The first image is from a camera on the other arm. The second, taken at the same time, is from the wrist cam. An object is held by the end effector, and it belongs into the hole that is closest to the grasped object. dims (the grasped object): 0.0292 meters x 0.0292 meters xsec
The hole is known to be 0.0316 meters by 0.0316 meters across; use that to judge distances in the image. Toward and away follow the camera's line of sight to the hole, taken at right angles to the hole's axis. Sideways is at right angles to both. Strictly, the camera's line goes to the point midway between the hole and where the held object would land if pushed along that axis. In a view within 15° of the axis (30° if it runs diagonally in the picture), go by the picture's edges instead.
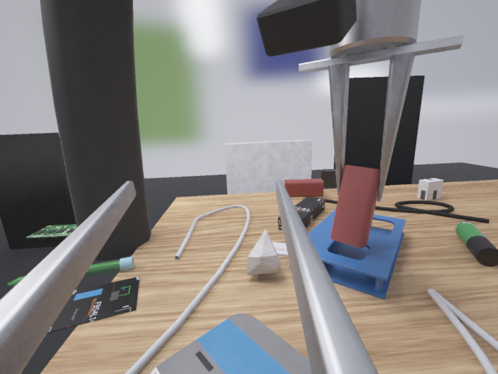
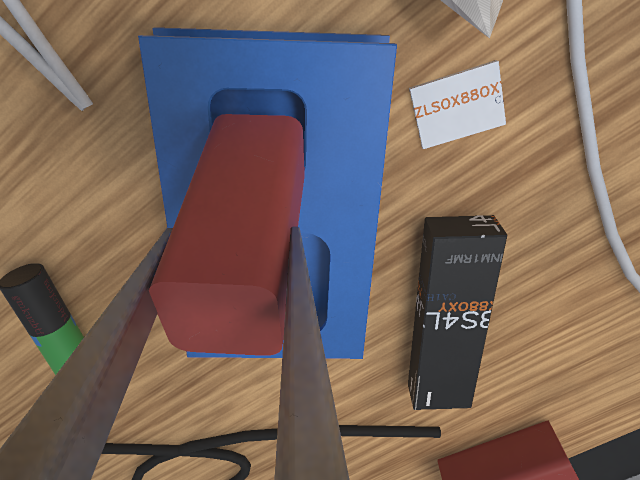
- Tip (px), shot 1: (348, 241)
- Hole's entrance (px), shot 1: (348, 248)
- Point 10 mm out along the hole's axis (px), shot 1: (349, 238)
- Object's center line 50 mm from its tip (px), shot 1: (359, 188)
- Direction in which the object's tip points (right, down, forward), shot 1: [-0.17, 0.98, 0.08]
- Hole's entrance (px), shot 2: (258, 137)
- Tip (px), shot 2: (260, 153)
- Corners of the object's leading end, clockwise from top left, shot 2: (210, 113), (302, 116), (304, 187), (224, 185)
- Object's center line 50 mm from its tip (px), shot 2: (233, 265)
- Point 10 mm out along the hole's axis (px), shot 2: (255, 147)
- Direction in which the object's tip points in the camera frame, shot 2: [0.06, -0.72, 0.69]
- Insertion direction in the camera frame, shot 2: [-0.02, -0.52, 0.85]
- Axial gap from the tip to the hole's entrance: 5.5 mm
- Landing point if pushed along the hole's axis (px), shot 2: (262, 147)
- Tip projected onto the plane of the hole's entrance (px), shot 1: (348, 246)

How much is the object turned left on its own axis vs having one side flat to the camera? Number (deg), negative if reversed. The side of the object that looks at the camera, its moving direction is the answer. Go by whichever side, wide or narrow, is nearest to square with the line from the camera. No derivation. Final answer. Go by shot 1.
9

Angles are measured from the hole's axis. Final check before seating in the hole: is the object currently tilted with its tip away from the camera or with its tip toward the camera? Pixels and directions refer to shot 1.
It is tilted with its tip 13° toward the camera.

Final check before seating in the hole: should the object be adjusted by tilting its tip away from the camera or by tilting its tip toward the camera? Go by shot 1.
It should be adjusted by tilting its tip 13° away from the camera.

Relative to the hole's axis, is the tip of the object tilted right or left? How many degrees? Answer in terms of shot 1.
Left, 7°

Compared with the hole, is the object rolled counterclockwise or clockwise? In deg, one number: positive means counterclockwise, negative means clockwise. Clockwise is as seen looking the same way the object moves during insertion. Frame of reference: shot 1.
2

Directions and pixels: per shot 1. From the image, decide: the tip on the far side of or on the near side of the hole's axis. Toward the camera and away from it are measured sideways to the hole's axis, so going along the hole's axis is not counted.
Far side

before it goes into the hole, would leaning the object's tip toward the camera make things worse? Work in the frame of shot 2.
yes

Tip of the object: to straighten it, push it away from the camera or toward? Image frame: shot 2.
Away
